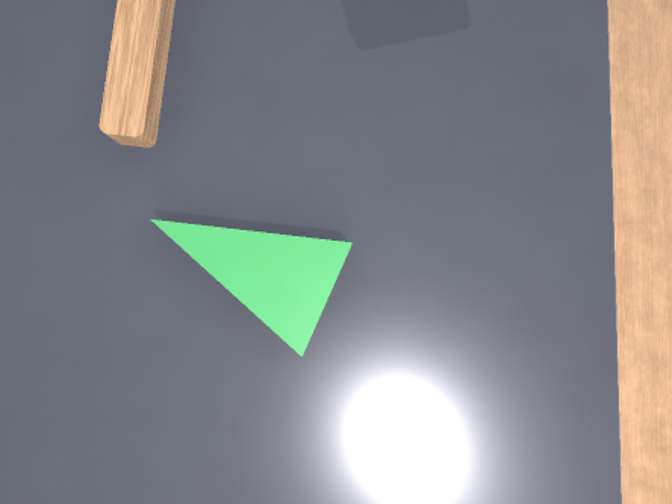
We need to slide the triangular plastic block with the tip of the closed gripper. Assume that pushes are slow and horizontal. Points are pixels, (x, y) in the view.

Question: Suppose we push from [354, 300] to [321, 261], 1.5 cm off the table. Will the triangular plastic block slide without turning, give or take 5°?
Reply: No
